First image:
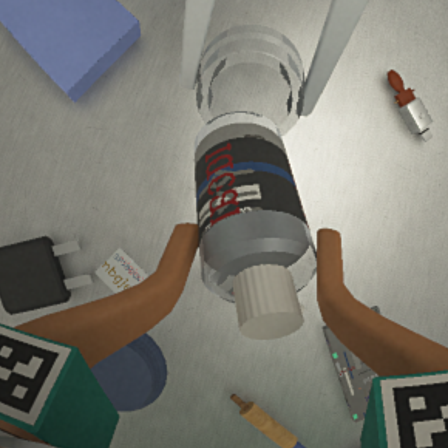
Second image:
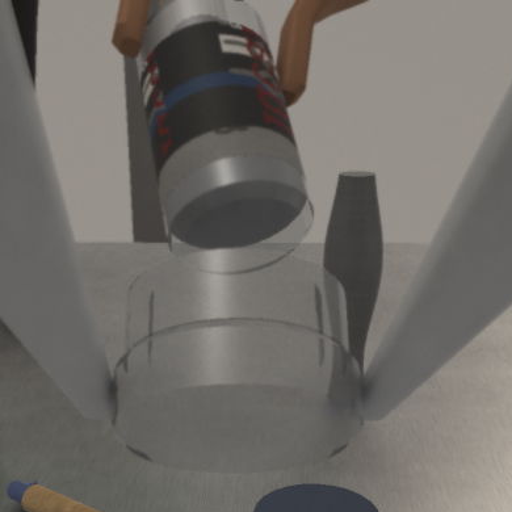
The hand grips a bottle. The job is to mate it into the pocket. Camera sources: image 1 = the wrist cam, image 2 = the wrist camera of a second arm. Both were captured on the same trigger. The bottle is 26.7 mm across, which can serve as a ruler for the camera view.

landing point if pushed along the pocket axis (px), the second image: (244, 320)
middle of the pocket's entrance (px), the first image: (249, 101)

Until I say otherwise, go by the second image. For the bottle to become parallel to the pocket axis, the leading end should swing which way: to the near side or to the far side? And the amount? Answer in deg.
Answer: far side, 4°

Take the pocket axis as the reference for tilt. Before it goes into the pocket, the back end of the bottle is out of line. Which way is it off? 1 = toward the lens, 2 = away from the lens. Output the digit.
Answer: 2
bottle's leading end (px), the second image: (242, 238)

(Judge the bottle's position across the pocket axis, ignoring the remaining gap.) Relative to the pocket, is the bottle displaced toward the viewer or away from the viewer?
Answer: Away from the viewer

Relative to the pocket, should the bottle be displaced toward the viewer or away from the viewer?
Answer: Toward the viewer
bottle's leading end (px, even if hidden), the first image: (237, 143)
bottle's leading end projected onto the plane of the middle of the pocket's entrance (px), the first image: (240, 116)

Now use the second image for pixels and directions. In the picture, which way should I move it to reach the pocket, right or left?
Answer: left

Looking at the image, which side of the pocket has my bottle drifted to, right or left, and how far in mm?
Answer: Right, 1 mm

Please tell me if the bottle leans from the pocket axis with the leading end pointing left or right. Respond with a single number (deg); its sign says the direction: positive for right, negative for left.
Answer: 10

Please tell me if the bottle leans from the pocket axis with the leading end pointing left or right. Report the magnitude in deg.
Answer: right, 10°
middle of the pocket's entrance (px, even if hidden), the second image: (235, 303)
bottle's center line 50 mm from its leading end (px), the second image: (198, 38)
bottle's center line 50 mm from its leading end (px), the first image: (263, 284)
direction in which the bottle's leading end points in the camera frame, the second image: [0.16, 0.89, -0.42]
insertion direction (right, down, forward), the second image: [0.00, 0.93, -0.36]
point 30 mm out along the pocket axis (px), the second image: (233, 152)

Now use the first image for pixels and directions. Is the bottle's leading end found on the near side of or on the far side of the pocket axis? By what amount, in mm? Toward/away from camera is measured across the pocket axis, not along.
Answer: far side, 6 mm
